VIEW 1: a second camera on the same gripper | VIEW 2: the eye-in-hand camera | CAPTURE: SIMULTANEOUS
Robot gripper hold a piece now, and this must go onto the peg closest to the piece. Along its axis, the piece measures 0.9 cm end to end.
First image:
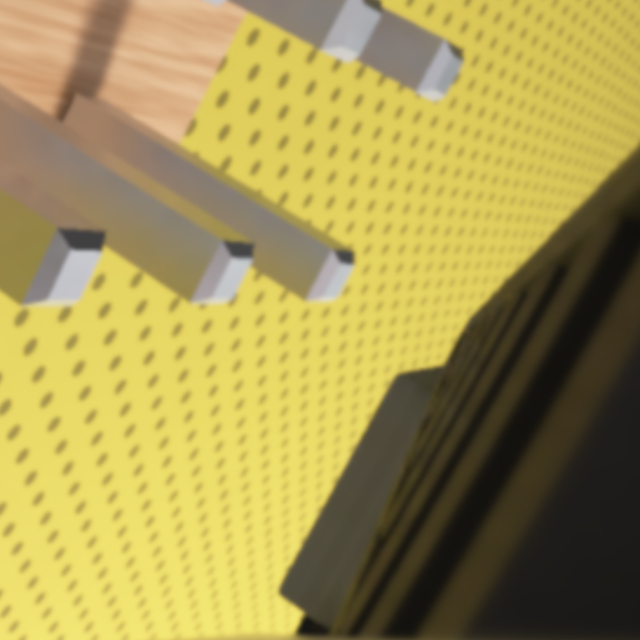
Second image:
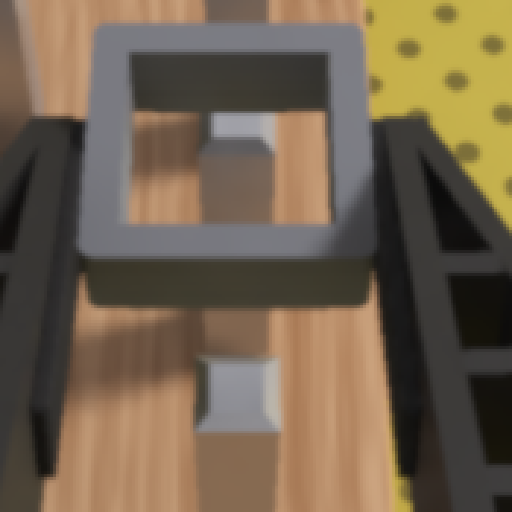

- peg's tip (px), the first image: (75, 275)
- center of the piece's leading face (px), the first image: (380, 469)
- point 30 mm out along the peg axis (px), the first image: (306, 433)
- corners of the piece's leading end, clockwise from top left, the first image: (395, 370), (475, 357), (367, 547), (272, 596)
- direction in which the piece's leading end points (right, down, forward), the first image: [-0.82, -0.50, 0.28]
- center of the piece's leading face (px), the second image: (228, 193)
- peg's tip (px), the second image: (236, 388)
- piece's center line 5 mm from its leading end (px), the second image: (228, 161)
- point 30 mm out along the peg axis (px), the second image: (237, 248)
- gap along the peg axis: 37.6 mm
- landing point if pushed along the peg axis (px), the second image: (230, 378)
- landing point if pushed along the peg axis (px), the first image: (84, 269)

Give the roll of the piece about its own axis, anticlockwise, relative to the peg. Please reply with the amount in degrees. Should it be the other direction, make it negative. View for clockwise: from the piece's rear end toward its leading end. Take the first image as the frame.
0

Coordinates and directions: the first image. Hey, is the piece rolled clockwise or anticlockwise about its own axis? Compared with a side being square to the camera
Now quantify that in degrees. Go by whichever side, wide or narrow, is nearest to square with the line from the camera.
18° anticlockwise

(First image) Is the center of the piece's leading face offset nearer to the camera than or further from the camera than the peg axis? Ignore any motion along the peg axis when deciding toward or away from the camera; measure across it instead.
further

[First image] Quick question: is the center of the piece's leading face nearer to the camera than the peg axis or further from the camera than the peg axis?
further

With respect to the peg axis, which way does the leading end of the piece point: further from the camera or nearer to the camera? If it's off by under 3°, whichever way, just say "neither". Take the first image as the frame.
neither

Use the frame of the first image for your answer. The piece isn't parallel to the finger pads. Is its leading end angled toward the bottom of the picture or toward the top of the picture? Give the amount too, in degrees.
Hard to tell from this view: probably between 31° up and 5° down. A closer look or another angle would help.
